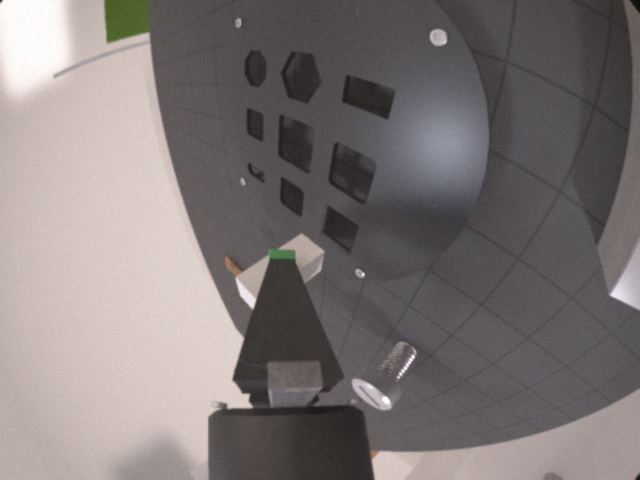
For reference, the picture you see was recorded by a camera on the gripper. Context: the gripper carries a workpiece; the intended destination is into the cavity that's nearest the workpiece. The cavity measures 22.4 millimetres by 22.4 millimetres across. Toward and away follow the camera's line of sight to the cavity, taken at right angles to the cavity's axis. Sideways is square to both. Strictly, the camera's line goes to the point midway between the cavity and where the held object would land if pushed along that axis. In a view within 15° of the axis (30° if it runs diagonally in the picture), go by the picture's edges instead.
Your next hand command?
It's lined up and straight, so slide it straight in.
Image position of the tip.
[311, 252]
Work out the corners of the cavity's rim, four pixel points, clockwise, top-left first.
[325, 205], [356, 226], [348, 254], [320, 233]
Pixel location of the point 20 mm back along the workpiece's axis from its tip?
[282, 273]
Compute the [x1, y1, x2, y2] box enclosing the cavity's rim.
[320, 205, 356, 254]
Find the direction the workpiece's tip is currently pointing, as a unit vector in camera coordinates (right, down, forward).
[0.69, -0.49, 0.54]
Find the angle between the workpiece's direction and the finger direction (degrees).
49
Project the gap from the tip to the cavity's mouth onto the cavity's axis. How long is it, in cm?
2.27 cm
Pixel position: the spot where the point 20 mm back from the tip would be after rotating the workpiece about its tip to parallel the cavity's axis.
[282, 272]
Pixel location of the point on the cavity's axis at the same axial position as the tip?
[309, 249]
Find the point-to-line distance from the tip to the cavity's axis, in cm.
0.20
